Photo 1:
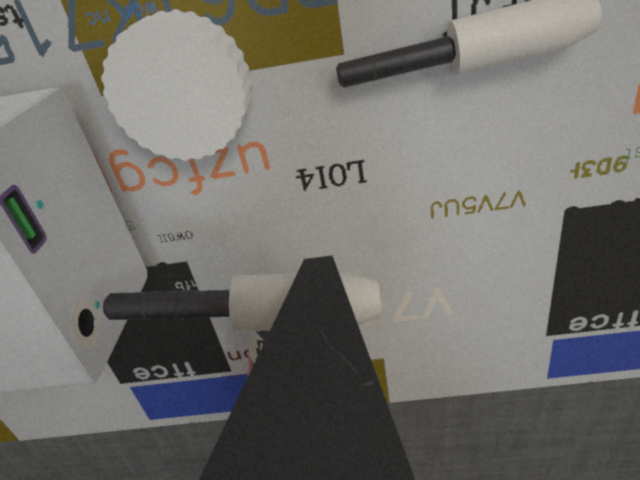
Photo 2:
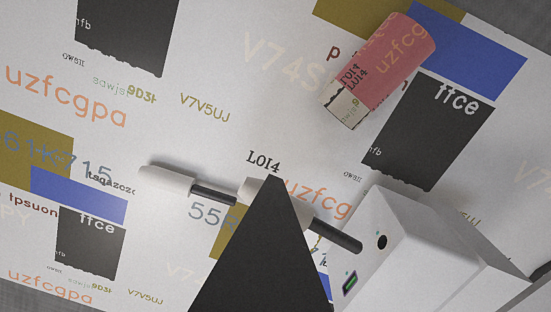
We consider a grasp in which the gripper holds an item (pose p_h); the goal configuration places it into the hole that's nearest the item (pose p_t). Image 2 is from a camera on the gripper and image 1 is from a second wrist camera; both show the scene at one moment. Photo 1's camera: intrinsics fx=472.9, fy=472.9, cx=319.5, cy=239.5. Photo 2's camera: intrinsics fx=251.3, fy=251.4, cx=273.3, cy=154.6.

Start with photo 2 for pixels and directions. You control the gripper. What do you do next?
Tilt the item's tail end 6 degrees down in the image and 4 degrees farther from the camera, pivoting on its tip. Shift the item 6.8 mm up in the image and 1.3 mm closer to the camera. Then guide it straight in.
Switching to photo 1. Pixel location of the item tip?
[107, 306]
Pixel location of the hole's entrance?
[86, 322]
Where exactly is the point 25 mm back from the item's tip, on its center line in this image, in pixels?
[213, 303]
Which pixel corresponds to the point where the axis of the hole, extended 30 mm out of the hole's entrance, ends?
[203, 308]
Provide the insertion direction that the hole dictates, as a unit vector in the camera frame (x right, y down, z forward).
[-0.99, 0.13, 0.09]
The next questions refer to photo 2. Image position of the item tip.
[359, 248]
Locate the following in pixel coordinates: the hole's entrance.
[382, 242]
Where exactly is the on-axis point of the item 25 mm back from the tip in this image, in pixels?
[315, 224]
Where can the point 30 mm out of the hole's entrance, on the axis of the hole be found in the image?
[325, 219]
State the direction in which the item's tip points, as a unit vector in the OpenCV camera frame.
[0.86, 0.49, 0.14]
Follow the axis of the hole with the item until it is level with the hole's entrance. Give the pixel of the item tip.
[376, 255]
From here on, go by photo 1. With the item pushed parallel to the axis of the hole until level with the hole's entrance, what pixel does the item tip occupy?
[70, 311]
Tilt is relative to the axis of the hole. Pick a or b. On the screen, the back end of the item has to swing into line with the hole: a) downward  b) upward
b
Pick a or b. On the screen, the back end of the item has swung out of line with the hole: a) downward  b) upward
a
